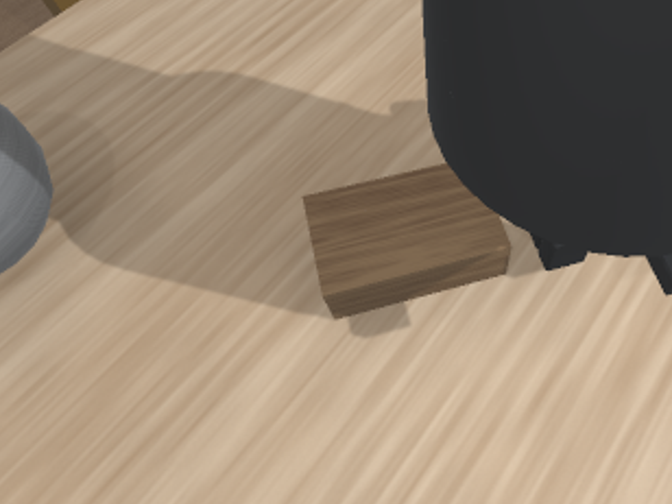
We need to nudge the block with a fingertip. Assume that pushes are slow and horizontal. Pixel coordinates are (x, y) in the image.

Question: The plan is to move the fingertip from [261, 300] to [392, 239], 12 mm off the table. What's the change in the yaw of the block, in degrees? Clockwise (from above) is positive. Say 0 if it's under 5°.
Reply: 0
